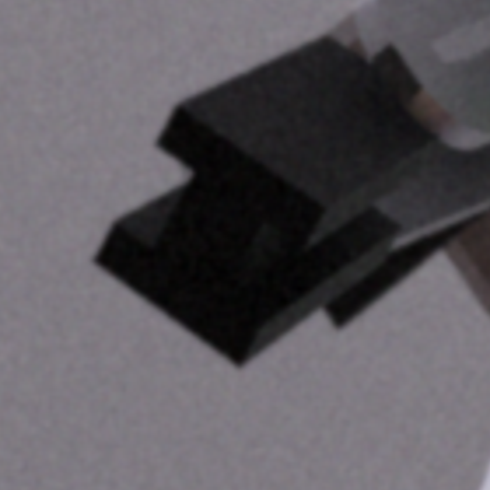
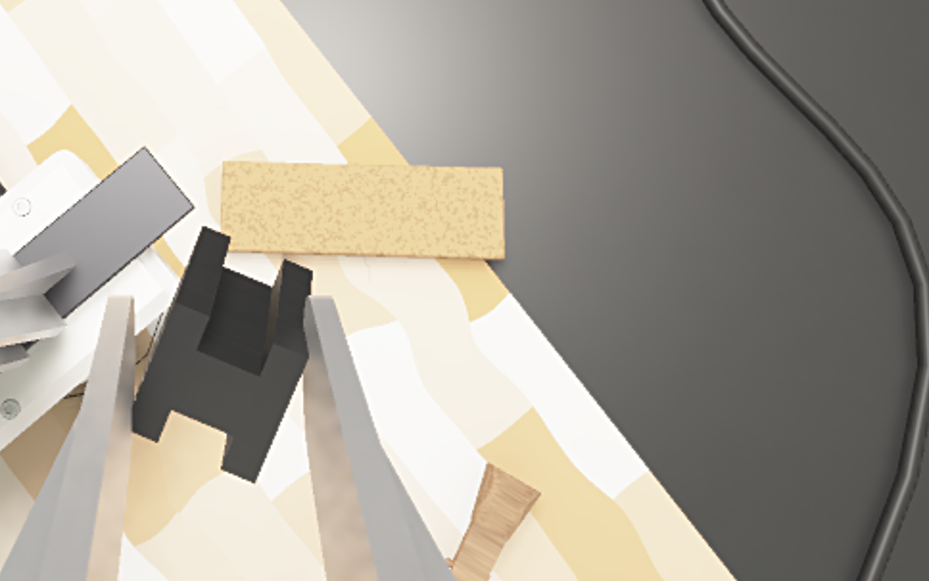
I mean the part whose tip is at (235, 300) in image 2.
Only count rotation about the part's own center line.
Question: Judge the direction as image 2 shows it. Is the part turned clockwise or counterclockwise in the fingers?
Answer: clockwise
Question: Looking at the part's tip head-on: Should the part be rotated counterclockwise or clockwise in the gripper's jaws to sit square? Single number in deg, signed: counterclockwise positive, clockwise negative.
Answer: -21
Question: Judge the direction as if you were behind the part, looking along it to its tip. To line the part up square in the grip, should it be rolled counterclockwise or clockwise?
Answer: counterclockwise
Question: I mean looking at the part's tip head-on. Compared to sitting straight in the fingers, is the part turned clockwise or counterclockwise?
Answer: counterclockwise
